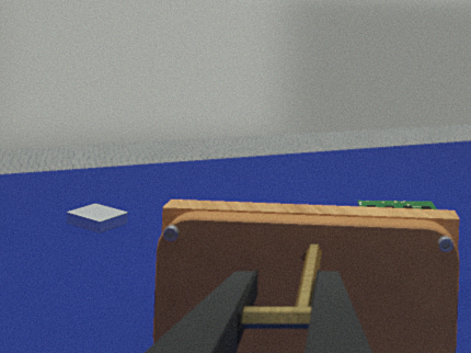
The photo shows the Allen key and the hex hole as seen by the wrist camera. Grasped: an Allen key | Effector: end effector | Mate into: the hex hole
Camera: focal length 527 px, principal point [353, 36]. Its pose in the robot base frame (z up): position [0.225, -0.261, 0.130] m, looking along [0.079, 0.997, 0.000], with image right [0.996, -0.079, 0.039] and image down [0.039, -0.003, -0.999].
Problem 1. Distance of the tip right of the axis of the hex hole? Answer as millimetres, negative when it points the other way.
+1.2

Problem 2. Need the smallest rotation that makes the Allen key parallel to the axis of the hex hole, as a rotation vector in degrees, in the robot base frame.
[0, 0, 0]

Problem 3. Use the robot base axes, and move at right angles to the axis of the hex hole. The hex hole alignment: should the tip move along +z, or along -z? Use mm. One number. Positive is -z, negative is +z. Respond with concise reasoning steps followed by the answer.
Move right ≈ -1.2 mm, along [0.99, -0.08, -0.15]
Move farther from the camera ≈ 8.0 mm, along [-0.15, 0.01, -0.99]
z: -1.2 × -0.15 + 8.0 × -0.99 = -7.7 mm
=> +7.7

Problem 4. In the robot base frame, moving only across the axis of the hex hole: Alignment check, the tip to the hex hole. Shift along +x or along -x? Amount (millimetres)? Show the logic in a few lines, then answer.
Move right ≈ -1.2 mm, along [0.99, -0.08, -0.15]
Move farther from the camera ≈ 8.0 mm, along [-0.15, 0.01, -0.99]
x: -1.2 × 0.99 + 8.0 × -0.15 = -2.4 mm
=> 2.4 mm -x

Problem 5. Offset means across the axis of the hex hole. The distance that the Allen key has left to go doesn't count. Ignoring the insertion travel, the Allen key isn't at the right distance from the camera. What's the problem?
It's too close to the camera.

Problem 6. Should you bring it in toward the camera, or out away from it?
Out away from it

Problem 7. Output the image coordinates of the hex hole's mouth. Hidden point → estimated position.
[309, 258]

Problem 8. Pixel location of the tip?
[314, 250]

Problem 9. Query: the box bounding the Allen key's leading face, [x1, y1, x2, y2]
[307, 244, 321, 257]

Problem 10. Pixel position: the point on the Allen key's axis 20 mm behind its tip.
[309, 278]

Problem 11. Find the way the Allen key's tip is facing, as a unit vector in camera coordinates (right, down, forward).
[0.00, 0.00, 1.00]

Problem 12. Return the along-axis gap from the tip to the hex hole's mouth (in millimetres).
11.8

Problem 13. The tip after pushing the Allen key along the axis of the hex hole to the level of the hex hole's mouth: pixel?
[316, 237]

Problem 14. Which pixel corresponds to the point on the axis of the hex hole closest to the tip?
[306, 273]
